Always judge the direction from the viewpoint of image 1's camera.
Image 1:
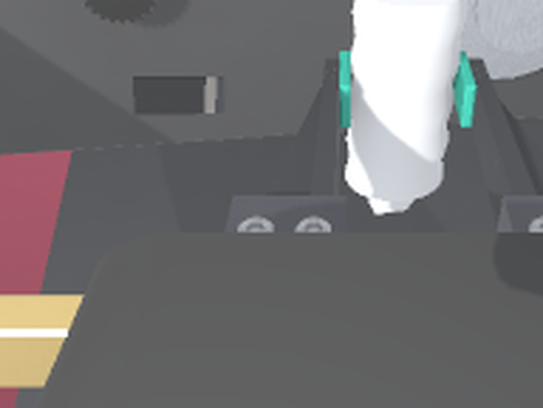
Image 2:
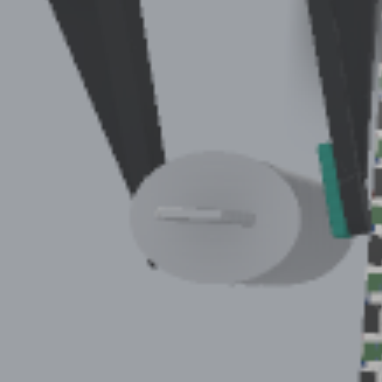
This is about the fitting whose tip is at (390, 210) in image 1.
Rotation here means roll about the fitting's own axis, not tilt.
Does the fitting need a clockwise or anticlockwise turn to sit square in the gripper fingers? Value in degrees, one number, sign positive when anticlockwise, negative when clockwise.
-13
